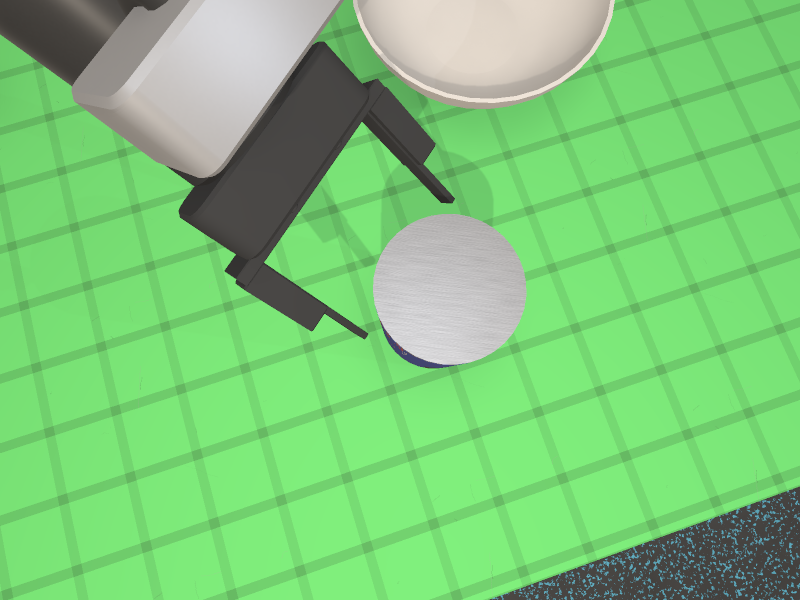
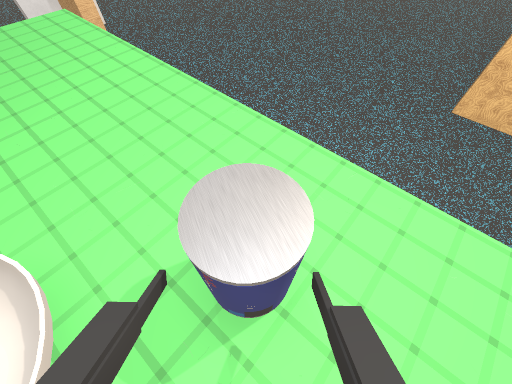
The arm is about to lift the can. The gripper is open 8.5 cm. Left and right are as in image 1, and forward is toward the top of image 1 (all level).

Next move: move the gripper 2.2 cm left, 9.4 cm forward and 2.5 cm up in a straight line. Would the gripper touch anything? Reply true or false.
false
